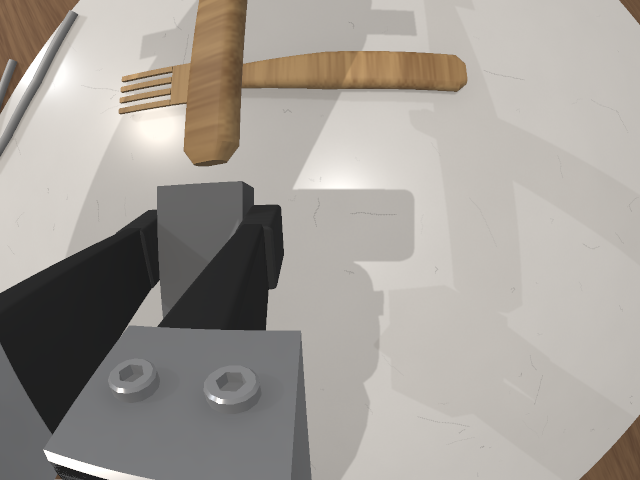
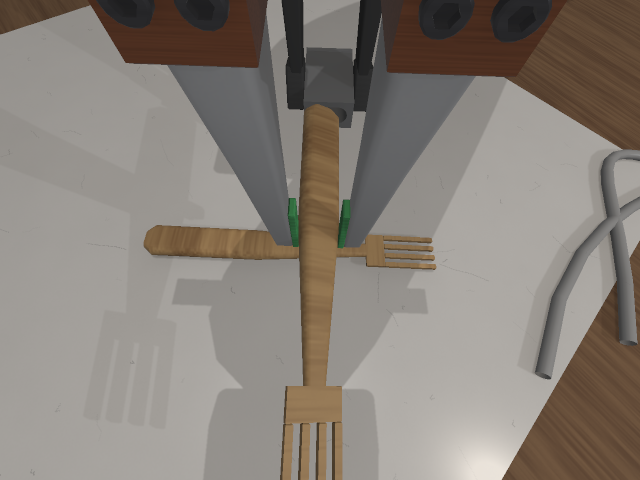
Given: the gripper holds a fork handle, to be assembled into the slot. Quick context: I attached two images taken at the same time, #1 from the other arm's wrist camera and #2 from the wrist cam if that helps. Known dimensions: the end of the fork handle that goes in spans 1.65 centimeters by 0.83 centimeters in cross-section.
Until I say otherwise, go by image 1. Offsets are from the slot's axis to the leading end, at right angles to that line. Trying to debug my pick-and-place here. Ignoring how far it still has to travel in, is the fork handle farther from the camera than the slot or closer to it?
Closer
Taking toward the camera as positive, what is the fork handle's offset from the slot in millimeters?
8 mm
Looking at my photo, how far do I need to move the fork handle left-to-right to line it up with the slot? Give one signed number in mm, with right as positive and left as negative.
-1 mm
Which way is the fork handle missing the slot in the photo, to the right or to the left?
It's missing it to the right.
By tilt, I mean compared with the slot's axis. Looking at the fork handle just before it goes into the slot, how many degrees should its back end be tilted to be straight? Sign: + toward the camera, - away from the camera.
+2°
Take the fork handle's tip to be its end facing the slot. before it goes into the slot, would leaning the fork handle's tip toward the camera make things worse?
yes
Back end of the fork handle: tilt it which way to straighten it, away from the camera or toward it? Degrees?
Toward the camera, 2°
